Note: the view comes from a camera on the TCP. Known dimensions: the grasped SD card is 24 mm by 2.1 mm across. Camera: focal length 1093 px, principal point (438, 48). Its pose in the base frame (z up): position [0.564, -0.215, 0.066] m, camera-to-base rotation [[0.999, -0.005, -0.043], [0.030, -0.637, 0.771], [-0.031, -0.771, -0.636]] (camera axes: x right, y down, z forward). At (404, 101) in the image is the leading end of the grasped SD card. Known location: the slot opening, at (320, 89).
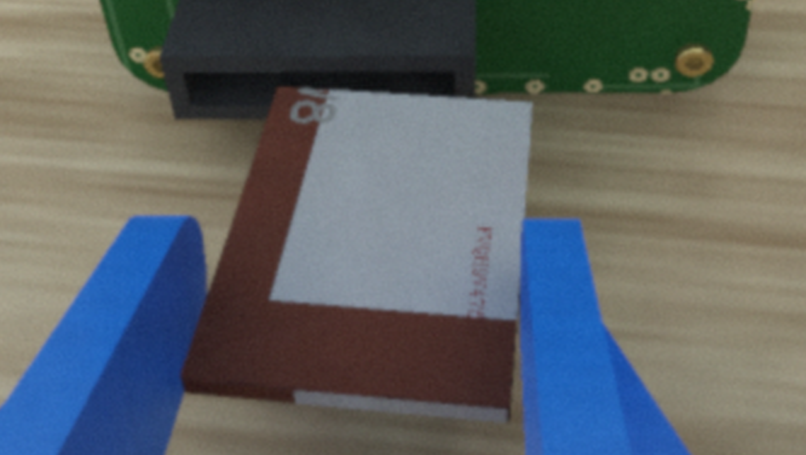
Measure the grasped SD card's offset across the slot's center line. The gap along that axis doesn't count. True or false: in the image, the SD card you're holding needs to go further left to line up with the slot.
True

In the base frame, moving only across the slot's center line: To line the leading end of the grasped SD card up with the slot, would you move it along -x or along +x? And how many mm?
-x, 8 mm

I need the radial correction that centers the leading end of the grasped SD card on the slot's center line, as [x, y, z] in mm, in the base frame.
[-8.4, 0.0, -1.2]

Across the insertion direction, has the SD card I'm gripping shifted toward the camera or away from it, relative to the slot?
It has shifted toward the camera.

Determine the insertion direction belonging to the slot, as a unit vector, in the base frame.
[0.00, 1.00, 0.00]

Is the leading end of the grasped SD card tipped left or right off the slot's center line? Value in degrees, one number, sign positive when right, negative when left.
5

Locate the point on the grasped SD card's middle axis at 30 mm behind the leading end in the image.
(348, 377)

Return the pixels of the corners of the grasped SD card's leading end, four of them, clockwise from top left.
(278, 85), (532, 101), (531, 117), (280, 101)

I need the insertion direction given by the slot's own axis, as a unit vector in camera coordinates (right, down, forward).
[0.03, -0.64, 0.77]

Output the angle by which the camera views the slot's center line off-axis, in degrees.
42 deg

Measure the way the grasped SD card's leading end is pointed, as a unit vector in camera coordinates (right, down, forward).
[0.11, -0.64, 0.76]

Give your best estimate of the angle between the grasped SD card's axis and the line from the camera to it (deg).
43 deg

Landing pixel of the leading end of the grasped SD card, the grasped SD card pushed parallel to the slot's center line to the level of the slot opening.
(405, 79)
